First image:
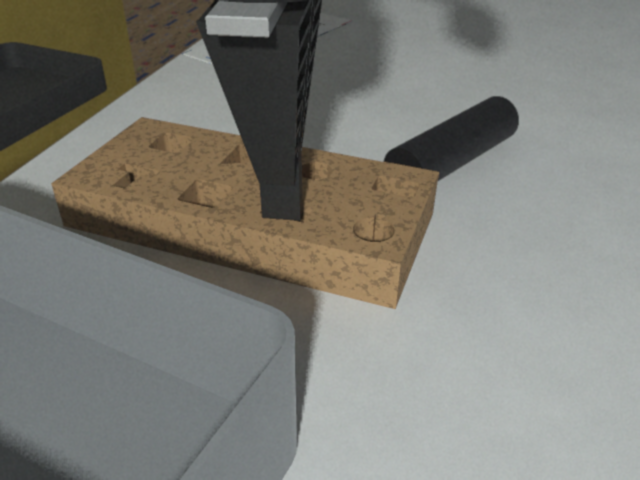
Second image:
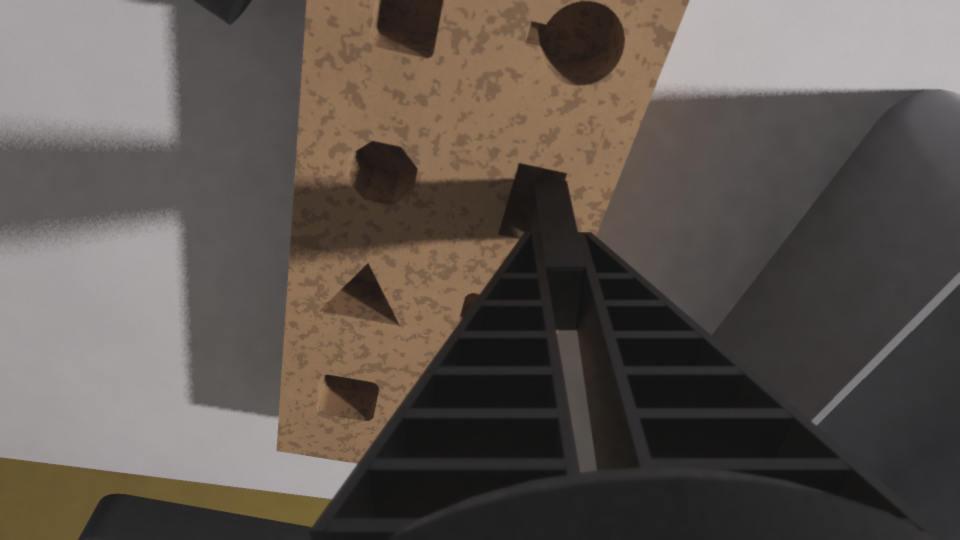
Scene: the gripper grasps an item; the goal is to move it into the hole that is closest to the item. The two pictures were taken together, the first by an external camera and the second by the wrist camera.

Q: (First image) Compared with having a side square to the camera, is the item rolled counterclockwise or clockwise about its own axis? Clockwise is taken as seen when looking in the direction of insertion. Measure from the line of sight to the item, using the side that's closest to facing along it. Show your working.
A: Across its leading end, its midline runs from [265, 213] to [300, 216]
Square to the camera, that would run from [264, 215] to [300, 214]
So it's rolled about 12° clockwise
So: Clockwise

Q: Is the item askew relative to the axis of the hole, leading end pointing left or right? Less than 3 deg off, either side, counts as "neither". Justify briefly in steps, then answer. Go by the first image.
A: Leading end at [282, 215]
10 mm back along its center line: [281, 197]
If it were straight, that would be at [282, 197]
The difference has a component of 0.3 px left
At about 2.15 px/mm, that's 0.3 / 2.15 = 0.1 mm
Its tail end leans asin(0.1 / 10) = 1° that way, so its leading end points right
So: neither

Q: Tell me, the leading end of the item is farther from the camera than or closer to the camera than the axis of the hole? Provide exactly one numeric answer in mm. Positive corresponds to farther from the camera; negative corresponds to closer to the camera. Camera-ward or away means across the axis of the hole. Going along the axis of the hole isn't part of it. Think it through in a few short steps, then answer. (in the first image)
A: The first image: leading end at [282, 215], hole at [286, 210]
The second image: leading end at [548, 209], hole at [531, 205]
Let g be the gap along the axis, d the offset away from the first image's camera, and s the offset to the right in the first image
s ≈ -1.9 mm
In the first image it looks -2.1 mm out along the axis: 0.83 g + 0.56 d = -2.1
In the second image it looks 4.3 mm across the axis (right is positive): -1.0 d - 0.07 s = 4.3
Solving: g = 0.3 mm, d = -4.2 mm
So: -4.2

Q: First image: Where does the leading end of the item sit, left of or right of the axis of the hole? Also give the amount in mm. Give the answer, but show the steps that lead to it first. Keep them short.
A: Leading end at [282, 215], hole at [286, 210]
Gap along the axis ≈ 0.3 mm
Pushed straight in, it lands at [282, 215]
Its miss has a component of 3.9 px left
Scale that way ≈ 2.09 px/mm
Offset = 3.9 / 2.09 = 1.9 mm
So: Left, 1.9 mm

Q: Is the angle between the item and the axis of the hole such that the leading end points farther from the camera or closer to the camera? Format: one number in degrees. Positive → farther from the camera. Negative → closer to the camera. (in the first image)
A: 1

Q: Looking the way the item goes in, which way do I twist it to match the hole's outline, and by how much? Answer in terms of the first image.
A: Clockwise, 13°

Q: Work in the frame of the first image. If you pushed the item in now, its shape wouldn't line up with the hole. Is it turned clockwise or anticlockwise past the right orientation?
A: It's turned anticlockwise past it.

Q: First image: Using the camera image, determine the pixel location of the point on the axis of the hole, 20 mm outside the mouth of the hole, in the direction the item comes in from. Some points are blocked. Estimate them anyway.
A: [285, 174]

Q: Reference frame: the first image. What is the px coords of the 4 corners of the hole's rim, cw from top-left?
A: [270, 199], [313, 208], [303, 222], [259, 213]

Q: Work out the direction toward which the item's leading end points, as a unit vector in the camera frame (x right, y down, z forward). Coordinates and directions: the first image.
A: [0.00, 0.79, 0.61]

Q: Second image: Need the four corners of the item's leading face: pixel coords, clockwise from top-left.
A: [536, 181], [564, 181], [559, 235], [532, 235]

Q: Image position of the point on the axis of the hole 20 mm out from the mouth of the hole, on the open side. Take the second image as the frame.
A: [535, 247]

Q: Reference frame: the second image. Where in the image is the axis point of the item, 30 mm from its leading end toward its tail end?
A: [558, 277]

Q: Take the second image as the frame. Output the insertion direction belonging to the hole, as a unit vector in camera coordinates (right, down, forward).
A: [0.02, -0.59, 0.81]

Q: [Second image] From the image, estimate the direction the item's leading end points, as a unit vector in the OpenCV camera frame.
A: [0.00, -0.60, 0.80]

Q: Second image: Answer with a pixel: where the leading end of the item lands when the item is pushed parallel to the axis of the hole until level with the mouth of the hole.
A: [547, 208]
